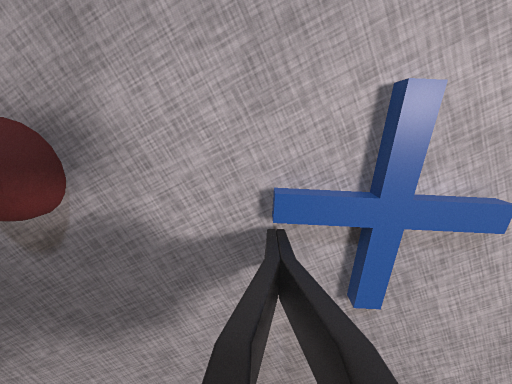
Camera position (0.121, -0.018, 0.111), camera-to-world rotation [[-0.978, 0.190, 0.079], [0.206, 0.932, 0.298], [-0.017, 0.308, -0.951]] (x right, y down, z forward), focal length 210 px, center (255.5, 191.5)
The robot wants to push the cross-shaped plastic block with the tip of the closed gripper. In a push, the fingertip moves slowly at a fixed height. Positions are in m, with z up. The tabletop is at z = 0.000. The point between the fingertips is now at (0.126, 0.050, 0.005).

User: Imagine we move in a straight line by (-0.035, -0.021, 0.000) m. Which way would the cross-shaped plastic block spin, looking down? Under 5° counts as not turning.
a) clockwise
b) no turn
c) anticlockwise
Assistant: a
